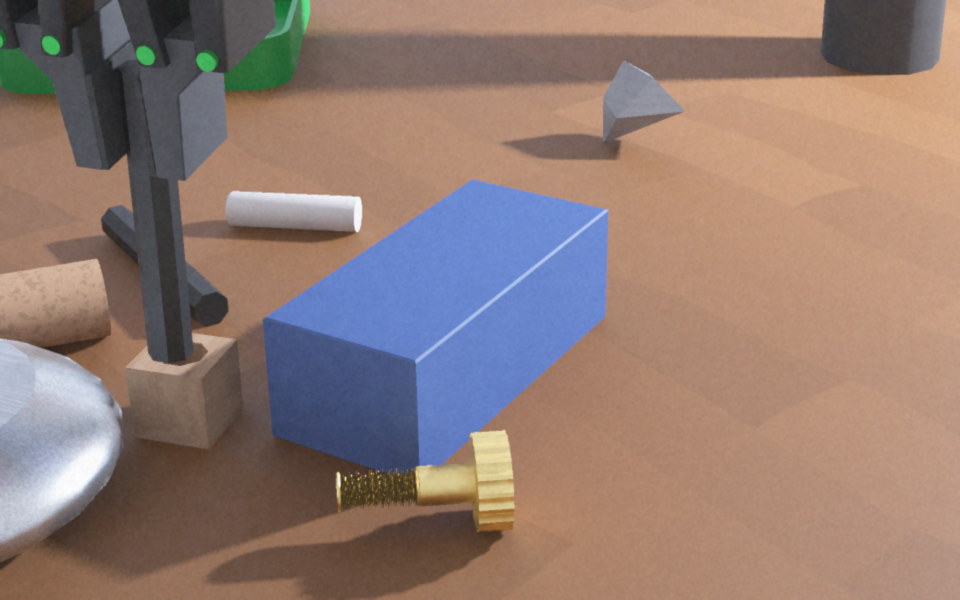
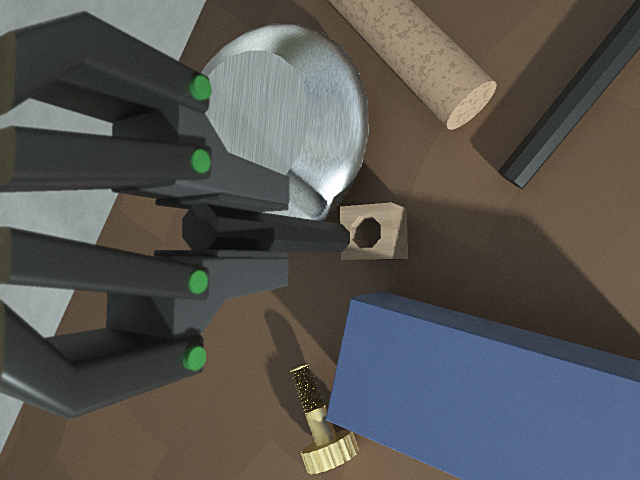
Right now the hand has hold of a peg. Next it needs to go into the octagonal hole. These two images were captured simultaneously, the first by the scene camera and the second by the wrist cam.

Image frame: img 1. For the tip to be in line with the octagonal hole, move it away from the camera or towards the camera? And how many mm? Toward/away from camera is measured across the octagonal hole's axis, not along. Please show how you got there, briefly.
Img 1: tip at [170, 352], octagonal hole at [182, 353]
Img 2: tip at [337, 238], octagonal hole at [365, 231]
Let g be the gap along the axis, d the offset away from img 1's camera, and s the offset to the right in img 1
s ≈ -2.8 mm
In img 1 it looks 0.5 mm out along the axis: 0.88 g + 0.48 d = 0.5
In img 2 it looks 10.7 mm out along the axis: 0.37 g - 0.7 d - 0.61 s = 10.7
Solving: g = 5.9 mm, d = -9.7 mm
Answer: away, 9.7 mm
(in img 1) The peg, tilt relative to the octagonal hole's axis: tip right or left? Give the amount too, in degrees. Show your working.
Tip at [170, 352]
30 mm back along its center line: [160, 248]
If it were straight, that would be at [158, 248]
The difference has a component of 1.6 px right
At about 4.06 px/mm, that's 1.6 / 4.06 = 0.4 mm
Its back end leans asin(0.4 / 30) = 1° that way, so its tip points left
Answer: left, 1°
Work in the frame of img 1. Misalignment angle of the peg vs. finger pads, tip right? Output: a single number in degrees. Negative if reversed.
-1
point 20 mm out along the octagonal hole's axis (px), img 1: [174, 286]
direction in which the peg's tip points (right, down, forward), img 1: [0.00, 0.89, 0.46]
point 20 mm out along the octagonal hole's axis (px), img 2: [345, 228]
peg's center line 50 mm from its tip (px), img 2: [265, 232]
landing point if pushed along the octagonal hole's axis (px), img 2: [343, 238]
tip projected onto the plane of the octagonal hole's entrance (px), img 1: [173, 372]
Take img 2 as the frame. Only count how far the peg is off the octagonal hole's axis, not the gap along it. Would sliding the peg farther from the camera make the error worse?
Yes
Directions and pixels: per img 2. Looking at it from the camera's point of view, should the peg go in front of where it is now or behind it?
front
